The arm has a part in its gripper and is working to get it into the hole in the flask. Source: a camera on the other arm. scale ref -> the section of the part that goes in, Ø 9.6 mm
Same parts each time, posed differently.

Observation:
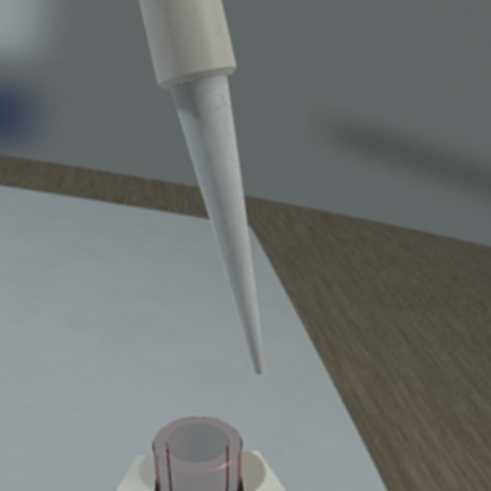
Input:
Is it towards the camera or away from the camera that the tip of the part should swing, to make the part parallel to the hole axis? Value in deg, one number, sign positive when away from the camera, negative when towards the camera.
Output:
3.9

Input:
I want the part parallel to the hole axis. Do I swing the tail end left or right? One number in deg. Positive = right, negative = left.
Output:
11.5
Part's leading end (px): (260, 371)
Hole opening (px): (197, 441)

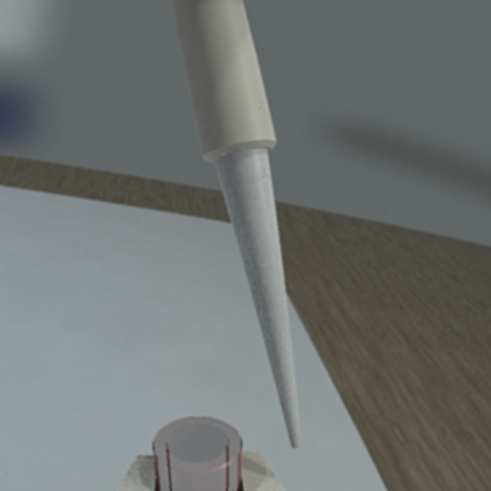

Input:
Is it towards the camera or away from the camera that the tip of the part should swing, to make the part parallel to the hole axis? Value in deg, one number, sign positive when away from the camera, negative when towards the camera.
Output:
18.0

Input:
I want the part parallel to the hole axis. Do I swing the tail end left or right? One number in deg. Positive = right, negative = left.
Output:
11.8
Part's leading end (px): (296, 446)
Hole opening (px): (197, 441)

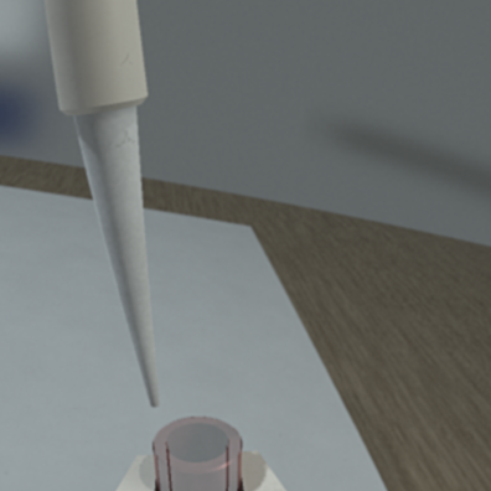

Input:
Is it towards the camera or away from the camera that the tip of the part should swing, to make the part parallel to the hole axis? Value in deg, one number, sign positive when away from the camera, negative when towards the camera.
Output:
-2.3

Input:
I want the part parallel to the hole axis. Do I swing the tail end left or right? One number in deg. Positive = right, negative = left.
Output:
5.1
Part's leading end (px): (155, 404)
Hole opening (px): (197, 441)

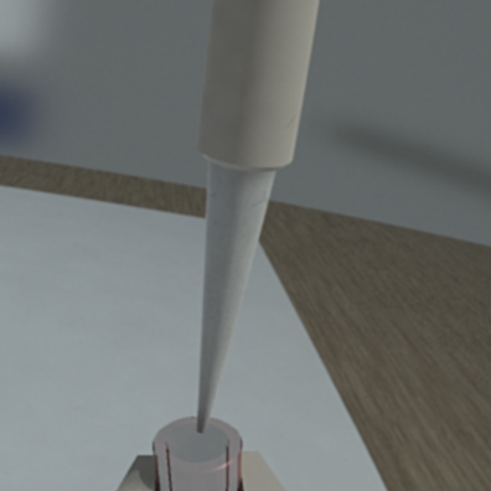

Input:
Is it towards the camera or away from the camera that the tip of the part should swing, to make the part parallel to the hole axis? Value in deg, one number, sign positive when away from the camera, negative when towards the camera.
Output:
-9.7

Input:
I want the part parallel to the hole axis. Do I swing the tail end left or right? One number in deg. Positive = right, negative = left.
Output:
-7.1
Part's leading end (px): (201, 429)
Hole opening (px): (197, 441)

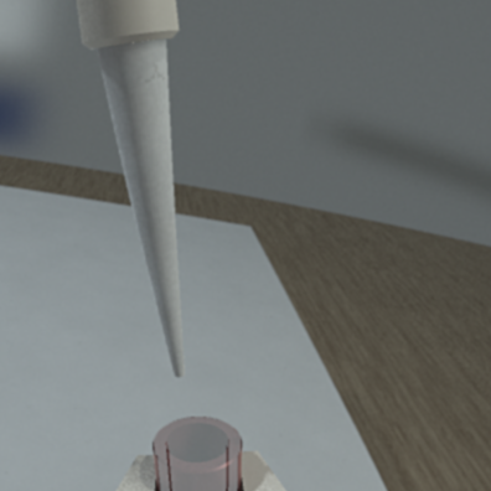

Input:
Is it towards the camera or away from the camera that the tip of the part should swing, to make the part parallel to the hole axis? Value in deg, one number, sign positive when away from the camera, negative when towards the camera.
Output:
-3.6

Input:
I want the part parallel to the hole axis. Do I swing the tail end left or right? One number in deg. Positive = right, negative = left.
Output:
5.1
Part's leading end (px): (179, 374)
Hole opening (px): (197, 441)

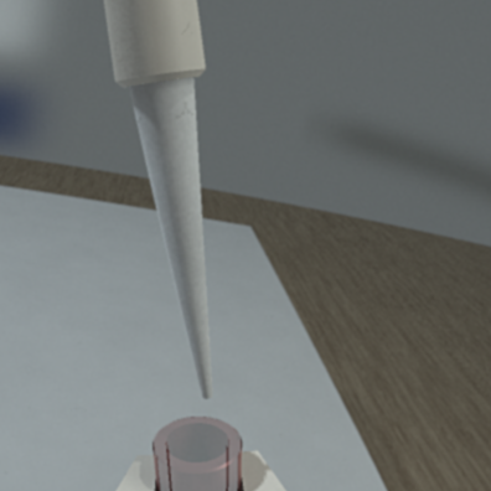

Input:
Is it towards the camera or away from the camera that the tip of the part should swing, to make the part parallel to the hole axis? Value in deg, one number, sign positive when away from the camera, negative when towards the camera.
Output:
0.3

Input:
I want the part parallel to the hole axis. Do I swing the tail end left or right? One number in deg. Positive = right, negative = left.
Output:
6.2
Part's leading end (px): (207, 395)
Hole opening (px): (197, 441)

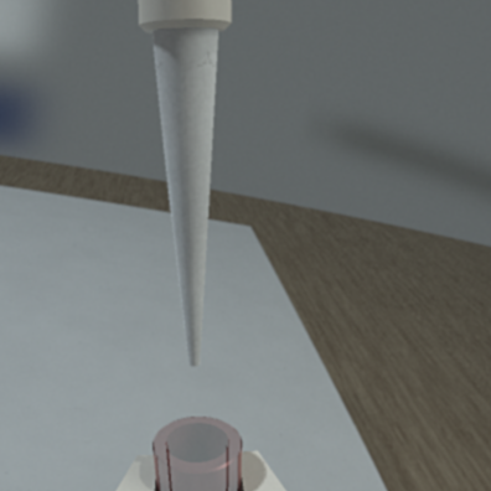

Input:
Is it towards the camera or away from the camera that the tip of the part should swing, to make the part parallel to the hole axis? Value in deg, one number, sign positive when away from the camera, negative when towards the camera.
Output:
0.0

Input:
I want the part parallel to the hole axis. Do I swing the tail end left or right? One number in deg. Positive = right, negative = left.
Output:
0.0
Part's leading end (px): (194, 363)
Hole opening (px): (197, 441)

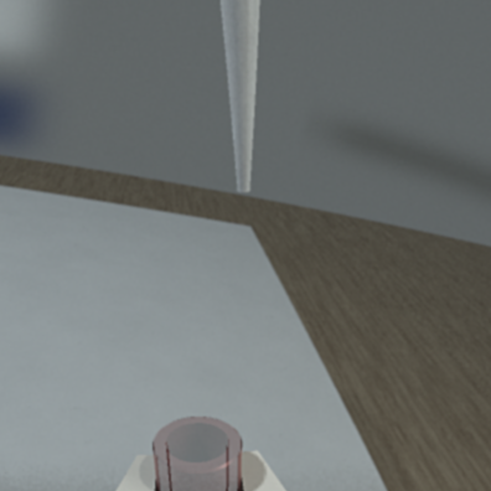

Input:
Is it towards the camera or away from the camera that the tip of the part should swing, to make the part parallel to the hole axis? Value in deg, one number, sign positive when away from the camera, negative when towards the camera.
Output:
8.8
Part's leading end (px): (243, 191)
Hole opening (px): (197, 441)
